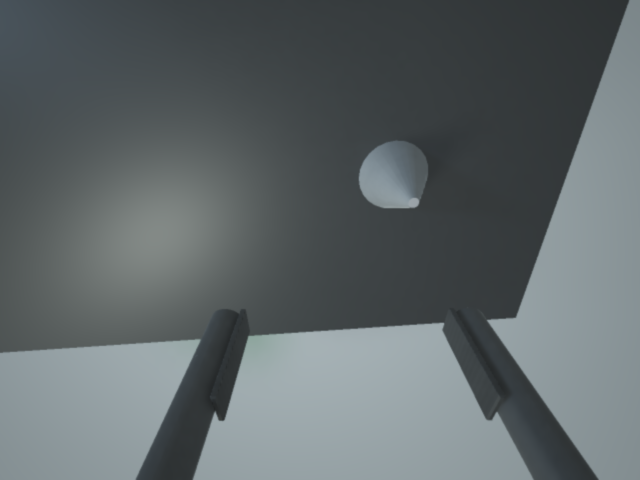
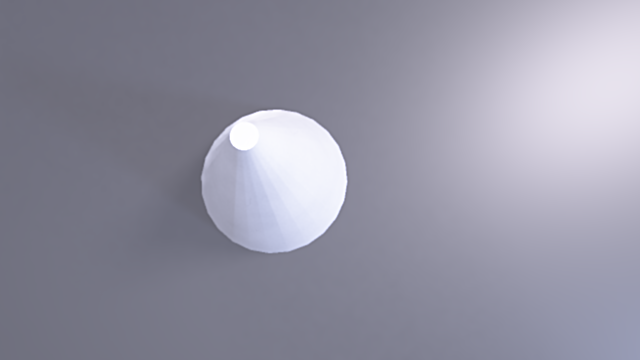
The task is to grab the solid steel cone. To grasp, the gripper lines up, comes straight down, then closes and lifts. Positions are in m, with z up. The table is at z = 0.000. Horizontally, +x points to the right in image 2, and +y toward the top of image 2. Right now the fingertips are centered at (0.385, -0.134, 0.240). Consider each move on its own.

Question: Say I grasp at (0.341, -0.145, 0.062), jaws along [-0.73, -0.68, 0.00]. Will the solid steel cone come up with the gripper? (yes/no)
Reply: no

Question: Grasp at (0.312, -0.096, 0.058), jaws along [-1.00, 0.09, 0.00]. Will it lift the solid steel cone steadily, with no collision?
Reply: No

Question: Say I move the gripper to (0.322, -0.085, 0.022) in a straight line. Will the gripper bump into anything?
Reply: No.

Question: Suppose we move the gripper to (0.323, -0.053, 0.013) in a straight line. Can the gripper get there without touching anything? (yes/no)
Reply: yes

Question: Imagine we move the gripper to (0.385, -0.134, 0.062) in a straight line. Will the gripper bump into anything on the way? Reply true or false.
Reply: false
